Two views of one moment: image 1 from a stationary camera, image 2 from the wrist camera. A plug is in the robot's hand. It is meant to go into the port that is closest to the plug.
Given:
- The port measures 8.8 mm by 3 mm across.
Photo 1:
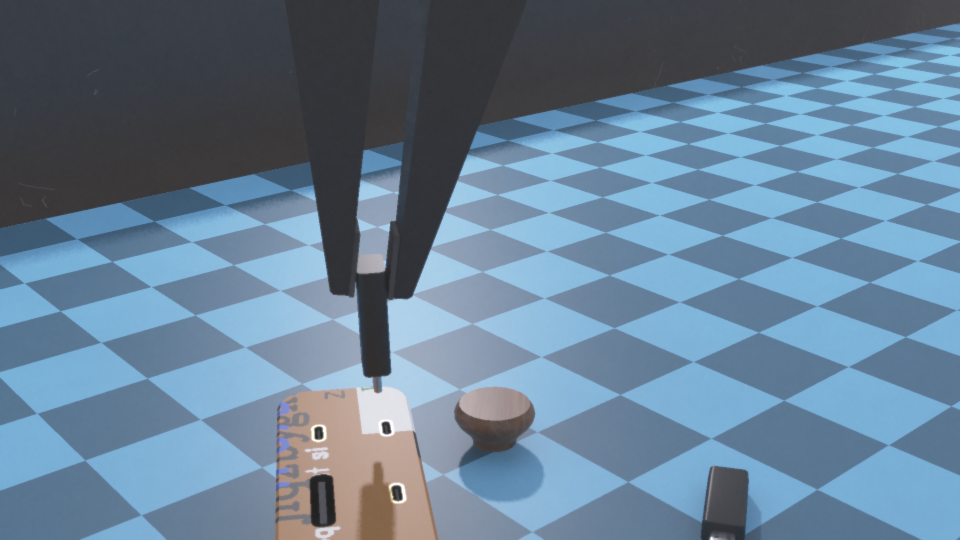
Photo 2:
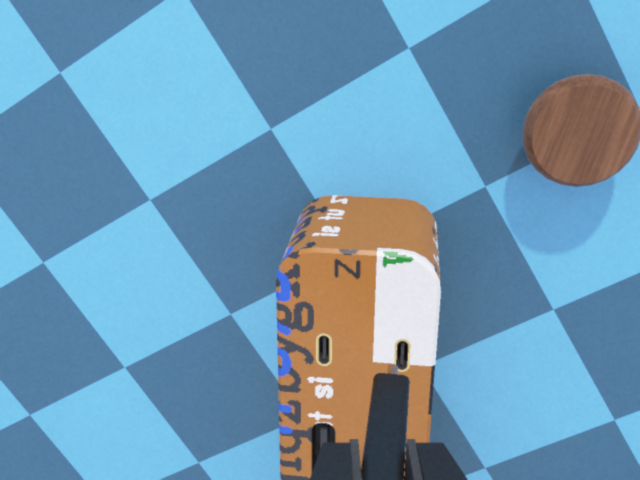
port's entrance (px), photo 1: [386, 427]
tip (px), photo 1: [377, 386]
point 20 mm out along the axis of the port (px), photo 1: [384, 369]
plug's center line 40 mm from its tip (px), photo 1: [369, 266]
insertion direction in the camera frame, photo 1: [0.00, 0.93, 0.37]
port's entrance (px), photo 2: [402, 355]
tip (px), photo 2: [392, 377]
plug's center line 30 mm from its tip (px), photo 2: [383, 466]
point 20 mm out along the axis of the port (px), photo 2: [400, 401]
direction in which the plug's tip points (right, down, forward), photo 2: [0.16, -0.44, 0.89]
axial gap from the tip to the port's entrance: 13.3 mm
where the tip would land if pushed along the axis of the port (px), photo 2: [394, 348]
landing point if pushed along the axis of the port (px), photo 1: [378, 425]
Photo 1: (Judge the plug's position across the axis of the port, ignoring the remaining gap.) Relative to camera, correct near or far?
Near
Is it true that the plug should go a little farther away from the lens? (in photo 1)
No
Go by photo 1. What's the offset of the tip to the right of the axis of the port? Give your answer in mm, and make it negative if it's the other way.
-2.3
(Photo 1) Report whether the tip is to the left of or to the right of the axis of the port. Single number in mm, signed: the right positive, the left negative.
-2.3
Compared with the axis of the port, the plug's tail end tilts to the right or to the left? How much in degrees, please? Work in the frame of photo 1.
left, 1°
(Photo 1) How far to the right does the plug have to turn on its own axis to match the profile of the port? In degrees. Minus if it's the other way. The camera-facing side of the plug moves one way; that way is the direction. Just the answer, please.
0
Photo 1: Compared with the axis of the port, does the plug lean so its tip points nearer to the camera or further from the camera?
further
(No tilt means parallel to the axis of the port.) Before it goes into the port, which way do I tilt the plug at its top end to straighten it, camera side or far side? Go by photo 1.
Far side
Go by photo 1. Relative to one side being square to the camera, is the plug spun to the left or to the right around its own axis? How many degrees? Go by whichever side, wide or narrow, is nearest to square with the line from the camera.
right, 3°
